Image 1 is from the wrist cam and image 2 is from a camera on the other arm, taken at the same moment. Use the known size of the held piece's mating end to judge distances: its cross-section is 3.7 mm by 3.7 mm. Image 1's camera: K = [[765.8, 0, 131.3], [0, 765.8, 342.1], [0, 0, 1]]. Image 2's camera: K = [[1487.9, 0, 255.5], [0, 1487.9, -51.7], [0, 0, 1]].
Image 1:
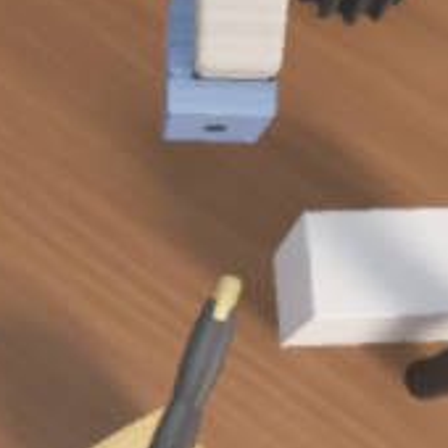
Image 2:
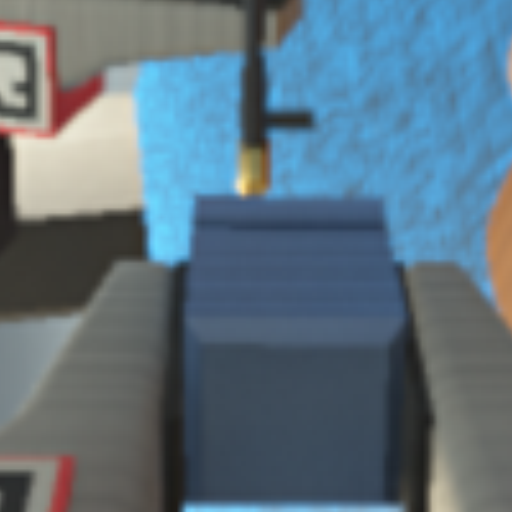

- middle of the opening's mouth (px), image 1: (214, 128)
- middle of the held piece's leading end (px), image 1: (232, 277)
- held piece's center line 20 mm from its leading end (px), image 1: (193, 384)
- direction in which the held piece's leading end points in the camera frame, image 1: [0.34, -0.94, 0.00]
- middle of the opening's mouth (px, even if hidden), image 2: (287, 278)
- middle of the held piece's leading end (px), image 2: (254, 189)
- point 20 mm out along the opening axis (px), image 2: (282, 187)
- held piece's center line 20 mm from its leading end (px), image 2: (254, 77)
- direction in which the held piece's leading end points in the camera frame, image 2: [0.00, 0.57, -0.82]
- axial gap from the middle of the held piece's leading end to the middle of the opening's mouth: 26.8 mm
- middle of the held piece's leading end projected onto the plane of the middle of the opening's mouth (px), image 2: (255, 310)
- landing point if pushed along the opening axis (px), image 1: (237, 124)
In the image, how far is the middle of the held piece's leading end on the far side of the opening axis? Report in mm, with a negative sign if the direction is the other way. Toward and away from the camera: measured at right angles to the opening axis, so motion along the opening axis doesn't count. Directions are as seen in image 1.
-2.5
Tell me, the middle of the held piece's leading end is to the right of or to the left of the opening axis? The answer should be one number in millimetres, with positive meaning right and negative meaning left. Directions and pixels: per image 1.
3.9
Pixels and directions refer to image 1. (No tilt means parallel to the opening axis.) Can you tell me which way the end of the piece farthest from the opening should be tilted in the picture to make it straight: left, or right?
Right
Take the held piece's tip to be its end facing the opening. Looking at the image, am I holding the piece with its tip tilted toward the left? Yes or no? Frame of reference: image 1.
No
